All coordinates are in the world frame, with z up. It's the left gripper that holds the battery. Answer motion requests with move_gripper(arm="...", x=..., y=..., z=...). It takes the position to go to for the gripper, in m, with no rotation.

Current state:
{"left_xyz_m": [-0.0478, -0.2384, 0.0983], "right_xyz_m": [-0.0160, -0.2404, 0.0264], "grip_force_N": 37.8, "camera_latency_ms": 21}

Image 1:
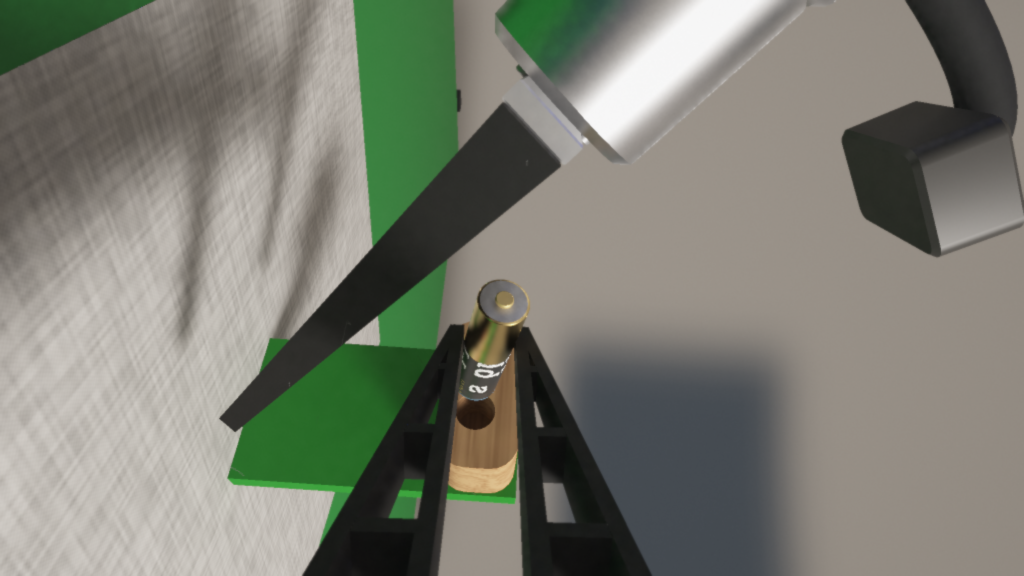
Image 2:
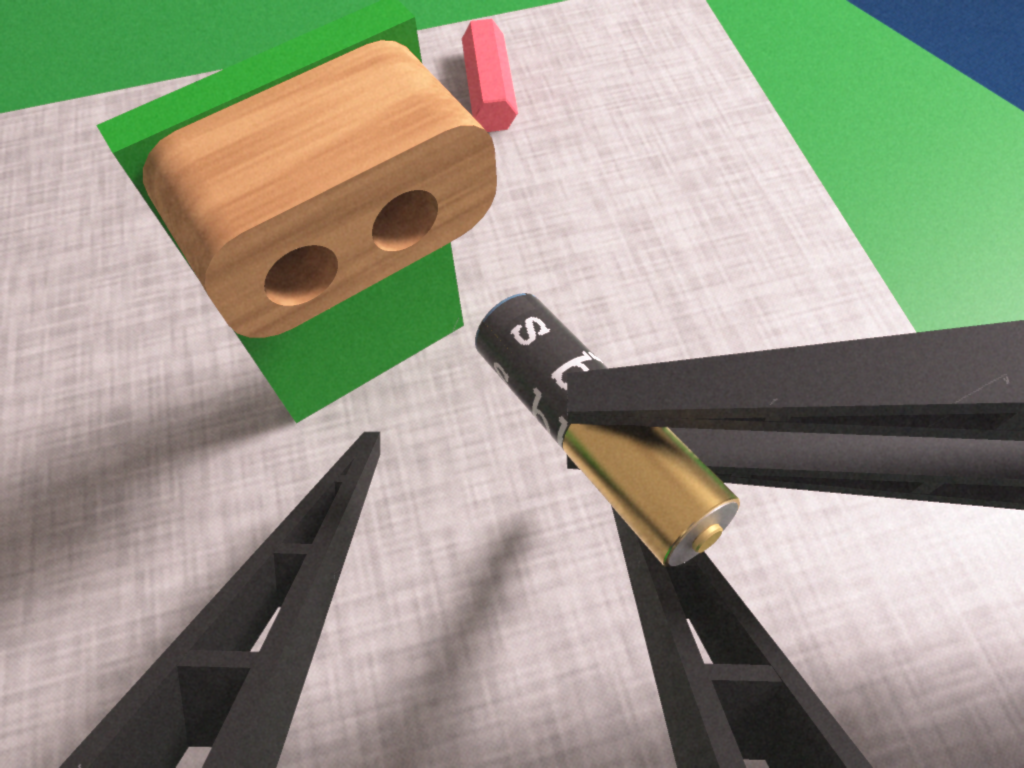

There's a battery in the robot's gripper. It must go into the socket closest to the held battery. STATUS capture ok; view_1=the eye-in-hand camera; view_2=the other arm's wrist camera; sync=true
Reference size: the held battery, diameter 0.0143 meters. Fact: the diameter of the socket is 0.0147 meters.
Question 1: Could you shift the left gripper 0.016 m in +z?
move_gripper(arm="left", x=-0.0478, y=-0.2384, z=0.1143)
